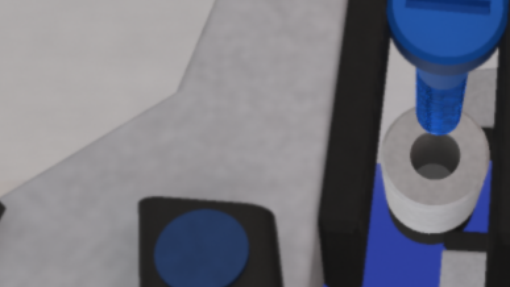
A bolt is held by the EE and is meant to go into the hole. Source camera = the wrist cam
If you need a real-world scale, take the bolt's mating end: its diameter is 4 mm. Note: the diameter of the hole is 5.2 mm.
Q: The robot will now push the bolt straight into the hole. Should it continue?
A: Yes. It's lined up and straight, so guide it straight in.
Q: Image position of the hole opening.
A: (435, 155)
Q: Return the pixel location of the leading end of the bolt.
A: (438, 113)
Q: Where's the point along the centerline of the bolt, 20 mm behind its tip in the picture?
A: (444, 52)
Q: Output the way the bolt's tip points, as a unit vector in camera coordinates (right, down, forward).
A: [-0.11, 0.23, 0.97]
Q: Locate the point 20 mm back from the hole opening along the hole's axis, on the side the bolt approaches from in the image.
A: (438, 113)
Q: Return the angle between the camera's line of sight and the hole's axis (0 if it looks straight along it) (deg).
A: 11
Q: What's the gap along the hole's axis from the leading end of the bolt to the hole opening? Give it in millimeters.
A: Unclear from nearly end-on: roughly 16 to 30 mm. A look from the side would settle it.
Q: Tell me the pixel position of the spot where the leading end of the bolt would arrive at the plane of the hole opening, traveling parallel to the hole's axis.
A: (435, 155)
